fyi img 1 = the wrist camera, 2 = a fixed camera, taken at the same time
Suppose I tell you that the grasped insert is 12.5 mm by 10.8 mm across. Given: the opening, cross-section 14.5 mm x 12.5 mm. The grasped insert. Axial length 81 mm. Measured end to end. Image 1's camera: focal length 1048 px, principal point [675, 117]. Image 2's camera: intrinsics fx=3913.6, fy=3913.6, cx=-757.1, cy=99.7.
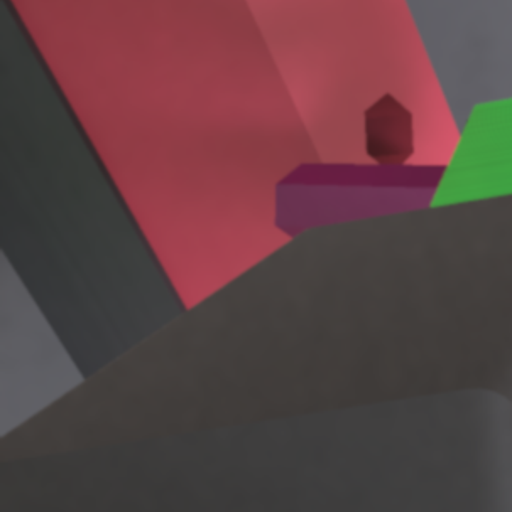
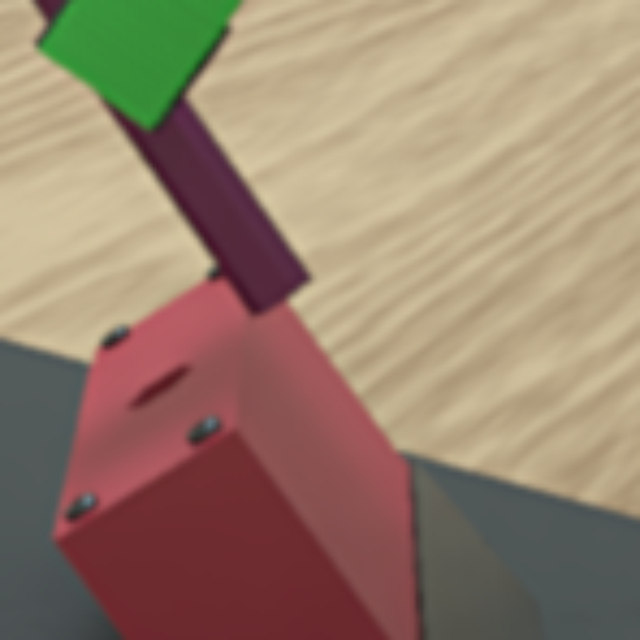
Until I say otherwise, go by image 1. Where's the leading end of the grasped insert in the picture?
[301, 203]
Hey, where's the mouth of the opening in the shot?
[389, 132]
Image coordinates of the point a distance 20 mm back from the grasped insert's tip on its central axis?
[407, 206]
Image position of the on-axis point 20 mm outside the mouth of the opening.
[483, 123]
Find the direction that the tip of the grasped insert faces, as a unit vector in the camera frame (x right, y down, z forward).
[-0.92, 0.01, 0.39]
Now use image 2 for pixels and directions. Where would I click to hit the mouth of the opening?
[159, 386]
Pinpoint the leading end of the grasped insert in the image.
[282, 298]
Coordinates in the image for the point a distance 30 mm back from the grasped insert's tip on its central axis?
[180, 151]
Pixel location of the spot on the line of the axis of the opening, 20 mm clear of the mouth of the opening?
[91, 292]
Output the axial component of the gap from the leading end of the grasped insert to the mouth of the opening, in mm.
2.0 mm
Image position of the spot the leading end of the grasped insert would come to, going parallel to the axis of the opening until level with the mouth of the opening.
[289, 307]
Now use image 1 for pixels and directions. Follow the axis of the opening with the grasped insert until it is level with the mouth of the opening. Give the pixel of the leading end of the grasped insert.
[291, 203]
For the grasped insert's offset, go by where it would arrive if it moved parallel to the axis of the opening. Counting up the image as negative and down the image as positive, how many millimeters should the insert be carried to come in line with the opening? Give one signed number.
-10.3 mm
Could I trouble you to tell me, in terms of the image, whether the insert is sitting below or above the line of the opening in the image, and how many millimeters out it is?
Below, 10.3 mm
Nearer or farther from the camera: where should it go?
farther
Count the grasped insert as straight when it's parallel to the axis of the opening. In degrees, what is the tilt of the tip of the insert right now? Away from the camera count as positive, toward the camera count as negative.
-2°
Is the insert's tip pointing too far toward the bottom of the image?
No
